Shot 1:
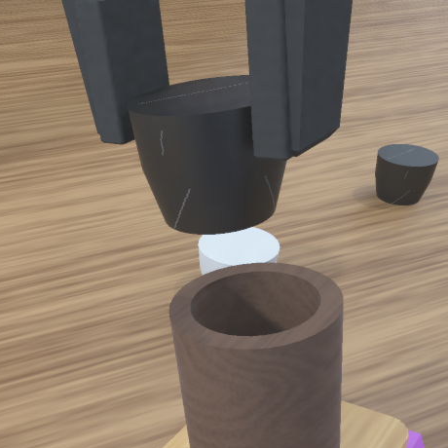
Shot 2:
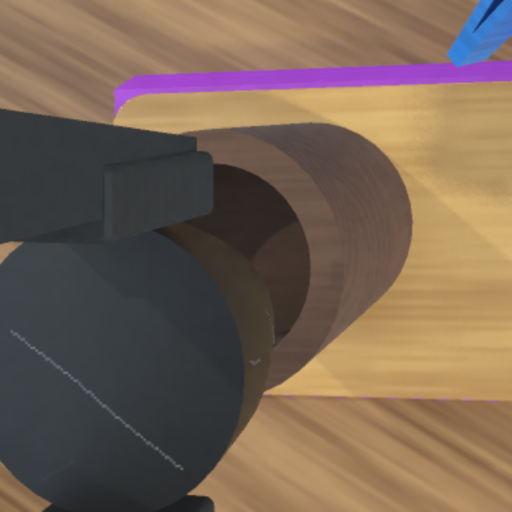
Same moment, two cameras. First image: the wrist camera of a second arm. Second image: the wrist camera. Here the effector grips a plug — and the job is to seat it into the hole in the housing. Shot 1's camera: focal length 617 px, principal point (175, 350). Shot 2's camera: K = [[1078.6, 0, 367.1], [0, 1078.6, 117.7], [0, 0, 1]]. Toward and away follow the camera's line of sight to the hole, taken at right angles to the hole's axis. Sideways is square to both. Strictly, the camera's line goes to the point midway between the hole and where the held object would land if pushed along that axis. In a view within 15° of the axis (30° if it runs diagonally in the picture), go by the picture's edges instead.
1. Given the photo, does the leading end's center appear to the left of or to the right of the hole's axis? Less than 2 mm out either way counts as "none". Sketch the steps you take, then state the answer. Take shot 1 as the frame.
Leading end at (219, 211), hole at (254, 301)
Gap along the axis ≈ 24.2 mm
Pushed straight in, it lands at (228, 307)
Its miss has a component of 26.1 px left
Scale that way ≈ 4.17 px/mm
Offset = 26.1 / 4.17 = 6.3 mm
So: Left
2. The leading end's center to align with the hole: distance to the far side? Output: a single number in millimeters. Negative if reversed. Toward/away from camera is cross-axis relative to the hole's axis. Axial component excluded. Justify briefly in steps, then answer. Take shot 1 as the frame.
Shot 1: leading end at (219, 211), hole at (254, 301)
Shot 2: leading end at (185, 323), hole at (212, 265)
Let g be the gap along the axis, d the offset away from shot 1's camera, and s the offset to the right in shot 1
s ≈ -6.3 mm
In shot 1 it looks 20.0 mm out along the axis: 0.87 g + 0.49 d + 0.01 s = 20.0
In shot 2 it looks 6.0 mm out along the axis: 0.37 g + 0.9 d + 0.21 s = 6.0
Solving: g = 24.0 mm, d = -1.7 mm
So: 1.7
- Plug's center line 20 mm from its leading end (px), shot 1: (210, 117)
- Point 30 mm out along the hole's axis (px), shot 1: (246, 179)
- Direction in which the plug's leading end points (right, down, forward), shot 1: [0.13, 0.83, 0.55]
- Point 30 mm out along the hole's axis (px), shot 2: (129, 299)
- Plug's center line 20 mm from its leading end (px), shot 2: (119, 358)
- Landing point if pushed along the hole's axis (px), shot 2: (244, 291)
